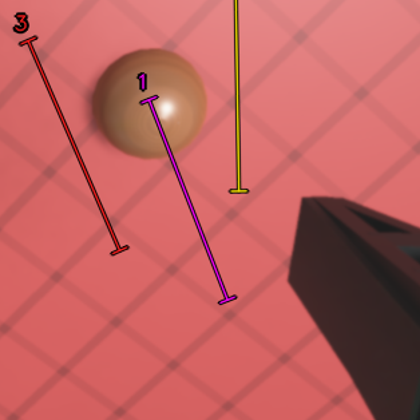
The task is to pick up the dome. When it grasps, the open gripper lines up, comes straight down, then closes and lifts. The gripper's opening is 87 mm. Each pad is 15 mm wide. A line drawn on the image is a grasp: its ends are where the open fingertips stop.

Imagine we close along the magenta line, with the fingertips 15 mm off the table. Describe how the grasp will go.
A finger hits the dome on the way in.
